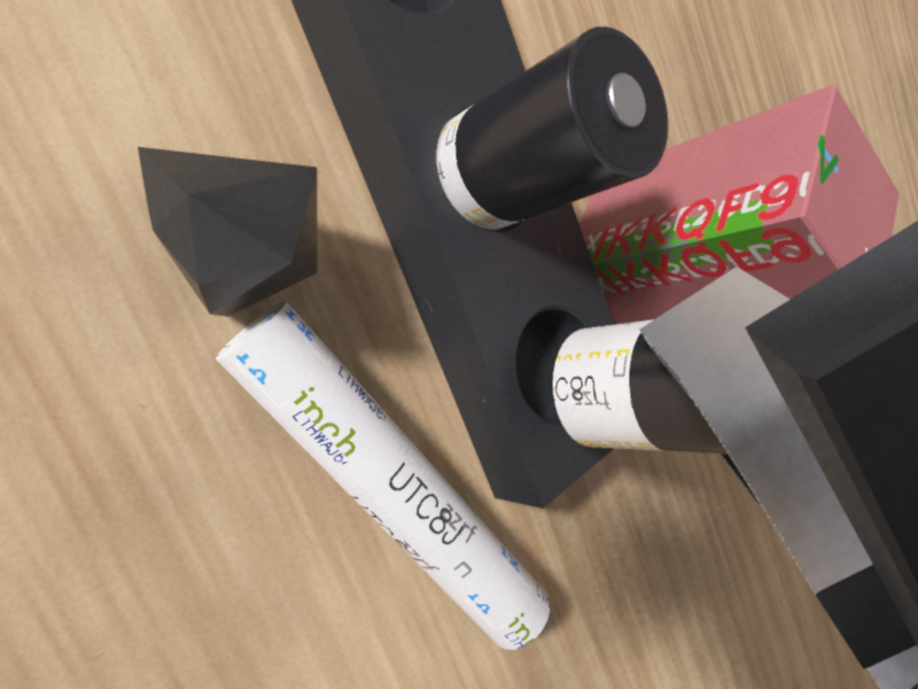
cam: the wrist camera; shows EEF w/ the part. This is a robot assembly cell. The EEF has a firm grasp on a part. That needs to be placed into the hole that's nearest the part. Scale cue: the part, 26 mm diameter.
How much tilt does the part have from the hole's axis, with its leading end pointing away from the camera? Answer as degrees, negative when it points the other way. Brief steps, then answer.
Leading end at [590, 387]
10 mm back along its center line: [629, 385]
If it were straight, that would be at [626, 386]
The difference has a component of 3.1 px further from the camera
At about 3.14 px/mm, that's 3.1 / 3.14 = 1.0 mm
Its back end leans asin(1.0 / 10) = 6° that way, so its leading end points nearer to the camera
Answer: -6
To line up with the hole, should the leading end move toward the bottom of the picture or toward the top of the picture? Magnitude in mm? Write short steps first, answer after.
Leading end at [590, 387], hole at [561, 365]
Gap along the axis ≈ 9.1 mm
Pushed straight in, it lands at [560, 387]
Its miss has a component of 22.5 px toward the bottom of the picture
Scale that way ≈ 4.29 px/mm
Offset = 22.5 / 4.29 = 5.2 mm
Answer: 5.2 mm up
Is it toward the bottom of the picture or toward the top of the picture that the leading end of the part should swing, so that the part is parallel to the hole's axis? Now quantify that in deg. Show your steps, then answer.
Leading end at [590, 387]
10 mm back along its center line: [629, 385]
If it were straight, that would be at [626, 386]
The difference has a component of 0.6 px toward the top of the picture
At about 4.83 px/mm, that's 0.6 / 4.83 = 0.1 mm
Its back end leans asin(0.1 / 10) = 1° that way, so its leading end points toward the bottom of the picture
Answer: 1° up
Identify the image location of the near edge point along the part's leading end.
[551, 389]
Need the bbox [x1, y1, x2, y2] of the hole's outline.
[518, 308, 600, 421]
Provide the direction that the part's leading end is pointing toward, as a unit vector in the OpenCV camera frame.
[-0.65, 0.08, 0.75]
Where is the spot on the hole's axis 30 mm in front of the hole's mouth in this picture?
[672, 358]
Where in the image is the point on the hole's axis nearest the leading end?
[591, 363]
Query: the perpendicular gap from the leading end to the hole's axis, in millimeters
5.3
